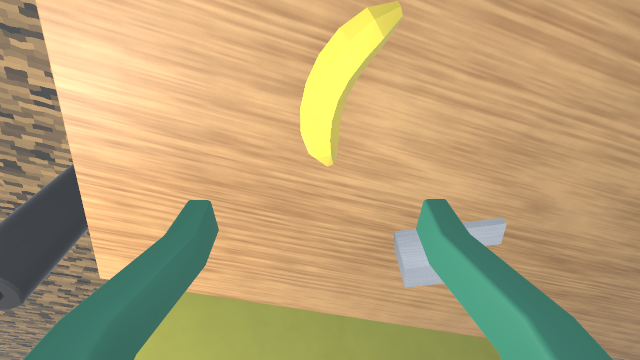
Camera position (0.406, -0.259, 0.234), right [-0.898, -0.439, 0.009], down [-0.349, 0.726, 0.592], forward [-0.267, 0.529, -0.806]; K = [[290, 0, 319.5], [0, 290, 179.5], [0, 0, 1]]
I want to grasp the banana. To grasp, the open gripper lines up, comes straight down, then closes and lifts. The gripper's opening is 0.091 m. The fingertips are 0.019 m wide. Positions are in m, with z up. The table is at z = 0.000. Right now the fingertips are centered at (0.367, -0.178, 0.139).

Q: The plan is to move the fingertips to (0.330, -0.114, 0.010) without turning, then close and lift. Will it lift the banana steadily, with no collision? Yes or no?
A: No
